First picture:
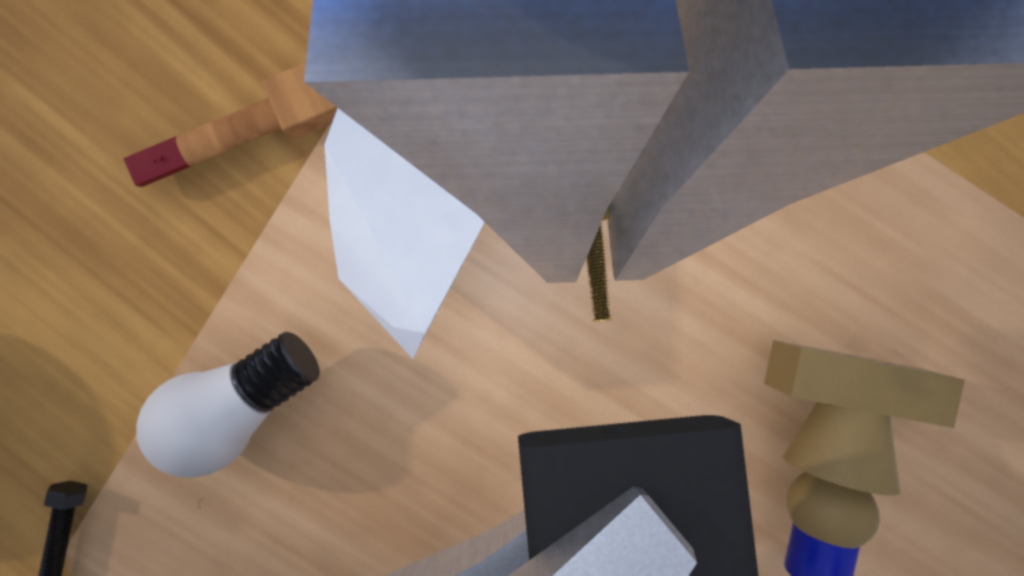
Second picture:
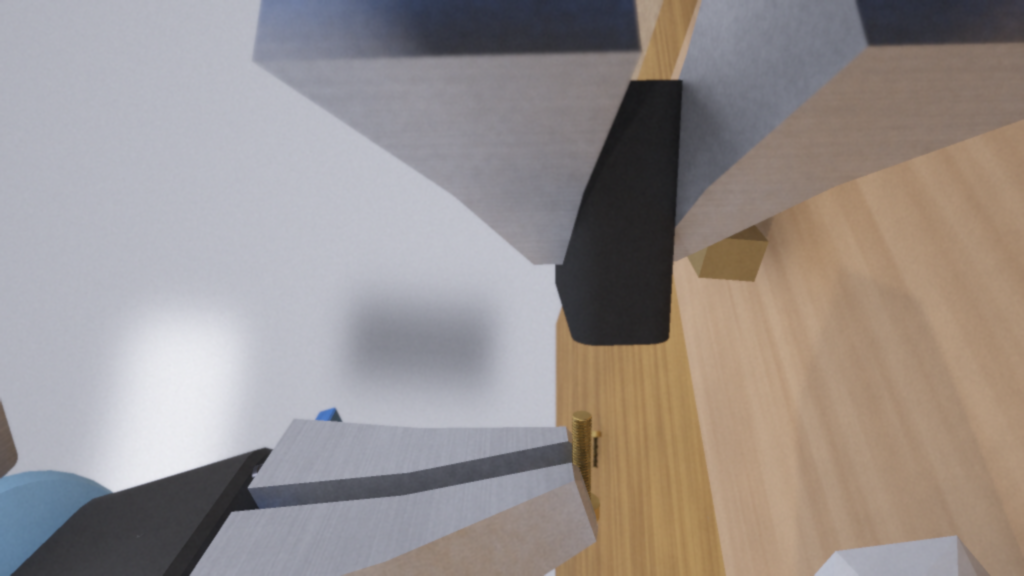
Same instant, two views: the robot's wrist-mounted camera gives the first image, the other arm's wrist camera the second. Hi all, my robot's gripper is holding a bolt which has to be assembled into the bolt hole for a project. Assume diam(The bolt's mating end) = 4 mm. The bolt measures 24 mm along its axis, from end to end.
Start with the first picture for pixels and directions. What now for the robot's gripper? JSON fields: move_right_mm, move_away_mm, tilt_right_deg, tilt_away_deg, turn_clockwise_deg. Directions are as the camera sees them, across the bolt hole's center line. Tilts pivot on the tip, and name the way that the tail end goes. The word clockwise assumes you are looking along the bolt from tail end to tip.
{"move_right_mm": 1.1, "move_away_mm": 4.7, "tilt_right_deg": 0, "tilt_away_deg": 0, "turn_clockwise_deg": 0}
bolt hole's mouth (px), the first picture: (619, 430)
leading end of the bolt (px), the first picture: (602, 321)
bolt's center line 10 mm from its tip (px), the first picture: (596, 269)
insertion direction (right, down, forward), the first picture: [0.09, 0.99, -0.07]
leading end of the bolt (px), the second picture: (582, 414)
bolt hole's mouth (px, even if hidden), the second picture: (604, 307)
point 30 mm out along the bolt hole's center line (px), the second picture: (602, 446)
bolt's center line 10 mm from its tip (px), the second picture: (581, 459)
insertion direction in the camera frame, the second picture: [-0.02, -0.96, -0.27]
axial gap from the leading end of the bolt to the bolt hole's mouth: 21.8 mm
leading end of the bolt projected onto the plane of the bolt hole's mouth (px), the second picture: (582, 310)
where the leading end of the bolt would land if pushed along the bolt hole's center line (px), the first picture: (614, 435)
